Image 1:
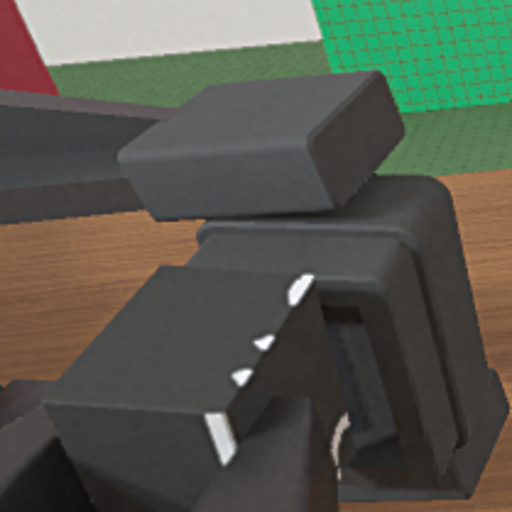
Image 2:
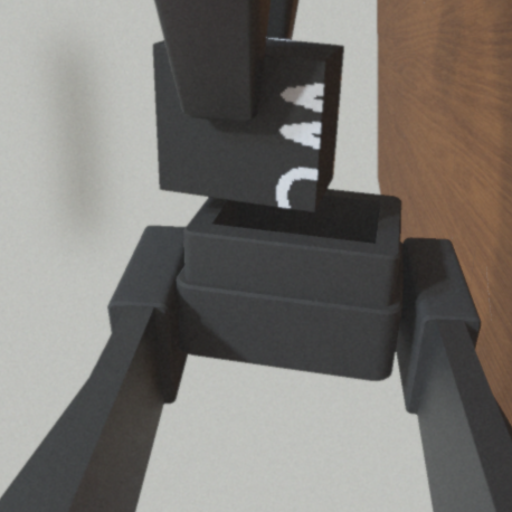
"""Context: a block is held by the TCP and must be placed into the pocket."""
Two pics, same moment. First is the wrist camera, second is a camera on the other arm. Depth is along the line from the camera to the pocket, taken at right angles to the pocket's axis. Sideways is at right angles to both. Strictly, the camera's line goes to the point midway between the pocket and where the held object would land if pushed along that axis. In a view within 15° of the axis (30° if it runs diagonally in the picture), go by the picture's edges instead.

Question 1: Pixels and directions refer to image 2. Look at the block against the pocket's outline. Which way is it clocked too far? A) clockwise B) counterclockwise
A
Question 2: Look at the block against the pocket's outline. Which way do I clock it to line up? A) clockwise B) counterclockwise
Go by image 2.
B
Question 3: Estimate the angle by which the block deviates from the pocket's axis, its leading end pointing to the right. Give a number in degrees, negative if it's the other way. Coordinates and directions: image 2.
0
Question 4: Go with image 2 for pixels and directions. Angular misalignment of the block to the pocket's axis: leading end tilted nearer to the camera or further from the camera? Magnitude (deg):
1° nearer
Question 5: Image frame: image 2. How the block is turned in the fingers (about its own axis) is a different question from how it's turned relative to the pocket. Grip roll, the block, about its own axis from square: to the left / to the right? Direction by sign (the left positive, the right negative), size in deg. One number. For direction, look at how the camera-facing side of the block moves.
4
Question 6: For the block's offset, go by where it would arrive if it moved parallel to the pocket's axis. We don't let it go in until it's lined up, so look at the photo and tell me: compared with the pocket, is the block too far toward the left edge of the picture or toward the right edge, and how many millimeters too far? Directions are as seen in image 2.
Toward the left edge, 9.1 mm
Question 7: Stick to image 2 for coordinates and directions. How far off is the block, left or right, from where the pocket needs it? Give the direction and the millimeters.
9.1 mm left
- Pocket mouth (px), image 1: [317, 391]
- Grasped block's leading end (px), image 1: [266, 361]
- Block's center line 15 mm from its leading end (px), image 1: [211, 446]
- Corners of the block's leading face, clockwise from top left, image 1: [162, 263], [314, 274], [355, 445], [224, 436]
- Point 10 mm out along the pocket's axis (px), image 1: [286, 444]
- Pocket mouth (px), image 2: [301, 212]
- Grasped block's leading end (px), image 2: [250, 184]
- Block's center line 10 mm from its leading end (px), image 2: [251, 128]
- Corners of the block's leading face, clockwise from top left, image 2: [159, 190], [197, 160], [333, 179], [314, 213]
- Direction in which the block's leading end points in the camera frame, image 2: [-0.06, 0.90, 0.42]
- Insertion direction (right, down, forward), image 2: [-0.06, 0.90, 0.44]
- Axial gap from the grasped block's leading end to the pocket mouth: 5.0 mm
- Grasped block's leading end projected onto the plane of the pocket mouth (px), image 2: [250, 210]
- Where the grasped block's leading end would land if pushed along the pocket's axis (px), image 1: [282, 336]
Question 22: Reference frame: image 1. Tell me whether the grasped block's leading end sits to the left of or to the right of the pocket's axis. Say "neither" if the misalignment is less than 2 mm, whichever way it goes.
Left
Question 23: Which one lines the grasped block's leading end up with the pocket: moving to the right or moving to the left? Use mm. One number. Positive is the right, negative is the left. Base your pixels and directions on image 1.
6.8
